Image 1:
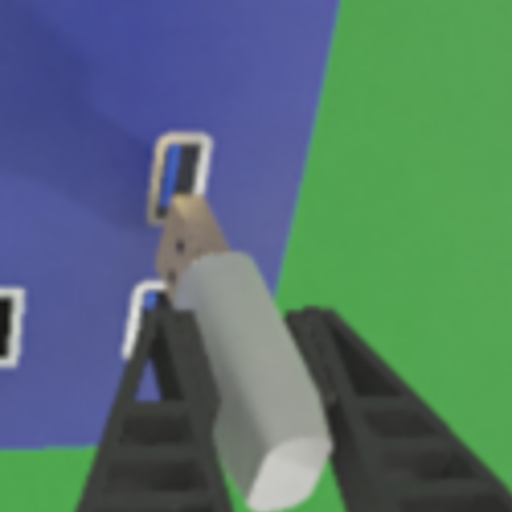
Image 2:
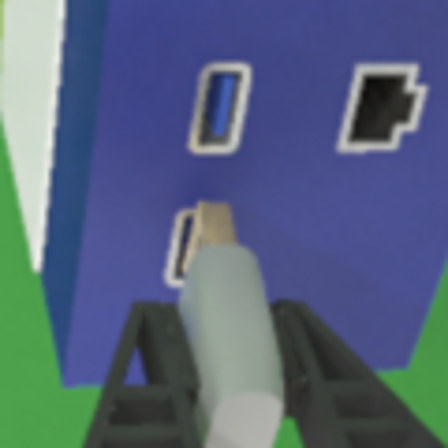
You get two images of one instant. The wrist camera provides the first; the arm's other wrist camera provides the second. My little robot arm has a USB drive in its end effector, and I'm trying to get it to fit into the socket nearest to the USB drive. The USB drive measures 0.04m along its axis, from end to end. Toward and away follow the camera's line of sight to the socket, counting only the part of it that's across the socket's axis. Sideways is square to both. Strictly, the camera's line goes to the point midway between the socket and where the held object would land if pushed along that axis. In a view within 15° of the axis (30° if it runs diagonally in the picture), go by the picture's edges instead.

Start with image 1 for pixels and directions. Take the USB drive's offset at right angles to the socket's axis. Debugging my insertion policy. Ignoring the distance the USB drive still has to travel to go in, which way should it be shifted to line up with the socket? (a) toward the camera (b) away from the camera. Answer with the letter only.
a
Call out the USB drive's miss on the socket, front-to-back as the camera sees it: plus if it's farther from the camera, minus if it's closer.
+4.7 mm
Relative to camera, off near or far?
Far
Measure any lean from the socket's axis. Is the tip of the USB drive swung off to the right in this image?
No.
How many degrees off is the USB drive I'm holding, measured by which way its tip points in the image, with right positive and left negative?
-5.4°
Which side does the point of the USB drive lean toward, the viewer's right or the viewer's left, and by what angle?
The viewer's left, 5.4°
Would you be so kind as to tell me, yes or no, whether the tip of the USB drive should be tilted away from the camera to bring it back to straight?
Yes
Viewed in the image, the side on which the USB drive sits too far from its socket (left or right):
Left
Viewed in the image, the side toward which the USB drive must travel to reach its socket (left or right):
Right
